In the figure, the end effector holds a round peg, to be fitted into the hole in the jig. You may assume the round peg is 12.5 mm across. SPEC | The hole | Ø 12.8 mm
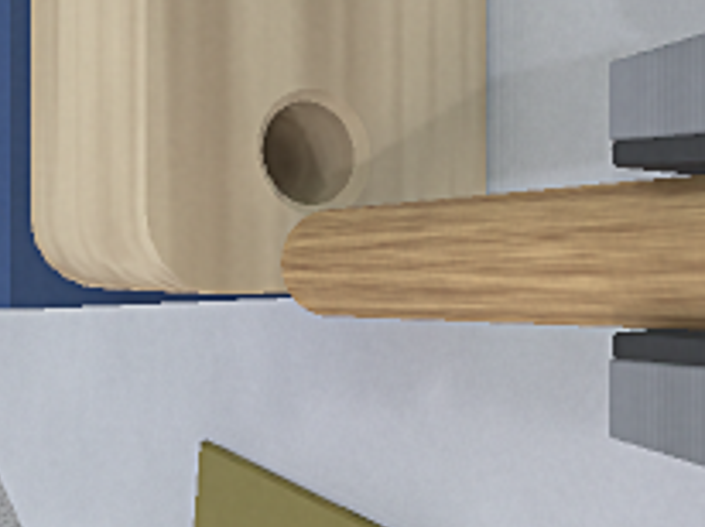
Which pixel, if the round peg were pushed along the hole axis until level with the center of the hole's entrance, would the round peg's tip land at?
[298, 262]

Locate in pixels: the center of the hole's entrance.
[317, 152]

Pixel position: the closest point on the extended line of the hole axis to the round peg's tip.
[346, 149]

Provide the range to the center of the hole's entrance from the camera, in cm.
12.7 cm

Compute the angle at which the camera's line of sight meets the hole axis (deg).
34°

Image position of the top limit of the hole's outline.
[313, 100]

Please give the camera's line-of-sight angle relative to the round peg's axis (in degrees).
31°

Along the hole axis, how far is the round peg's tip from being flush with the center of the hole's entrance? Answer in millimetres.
5.9 mm

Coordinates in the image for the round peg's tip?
[327, 263]

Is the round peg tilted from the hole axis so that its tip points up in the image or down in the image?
down

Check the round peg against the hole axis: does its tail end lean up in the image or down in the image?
up

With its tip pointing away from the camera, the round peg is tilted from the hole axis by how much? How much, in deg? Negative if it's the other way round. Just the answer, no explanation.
+4

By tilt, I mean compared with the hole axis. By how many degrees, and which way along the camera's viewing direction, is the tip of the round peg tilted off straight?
4° away from the camera

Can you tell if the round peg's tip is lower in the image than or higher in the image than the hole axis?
lower

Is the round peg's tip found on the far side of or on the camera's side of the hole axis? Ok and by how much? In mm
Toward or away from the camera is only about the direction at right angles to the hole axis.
camera's side, 3.6 mm

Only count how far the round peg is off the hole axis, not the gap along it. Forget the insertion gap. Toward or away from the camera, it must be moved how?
Away from the camera

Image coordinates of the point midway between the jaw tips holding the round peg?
[673, 249]

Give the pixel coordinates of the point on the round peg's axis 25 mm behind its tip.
[461, 259]

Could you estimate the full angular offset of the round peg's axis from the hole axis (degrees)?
4°
